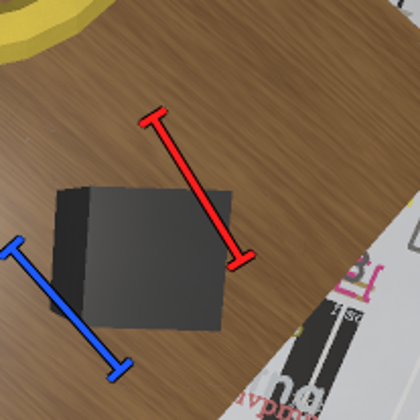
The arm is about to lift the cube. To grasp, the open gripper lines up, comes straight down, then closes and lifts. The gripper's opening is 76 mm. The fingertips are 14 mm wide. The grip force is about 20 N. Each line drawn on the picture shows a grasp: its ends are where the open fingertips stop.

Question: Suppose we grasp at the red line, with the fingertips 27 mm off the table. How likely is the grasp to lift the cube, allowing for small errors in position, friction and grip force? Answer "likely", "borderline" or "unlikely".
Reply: unlikely
